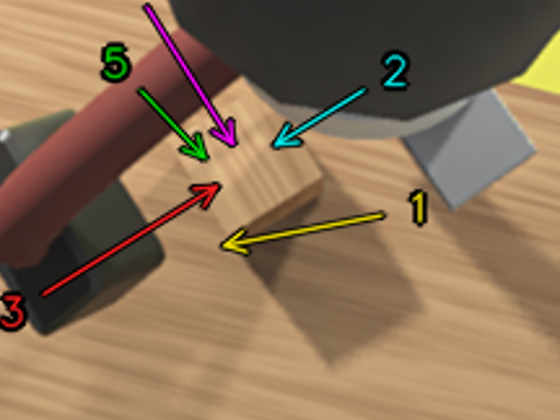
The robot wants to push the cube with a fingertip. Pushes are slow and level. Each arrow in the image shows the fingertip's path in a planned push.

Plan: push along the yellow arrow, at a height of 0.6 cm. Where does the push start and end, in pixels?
From (381, 215) to (224, 245)

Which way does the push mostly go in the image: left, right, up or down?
left

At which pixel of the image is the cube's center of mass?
(248, 167)

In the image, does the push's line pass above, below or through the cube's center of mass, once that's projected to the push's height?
Below it

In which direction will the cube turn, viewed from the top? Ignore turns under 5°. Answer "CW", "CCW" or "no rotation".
CW
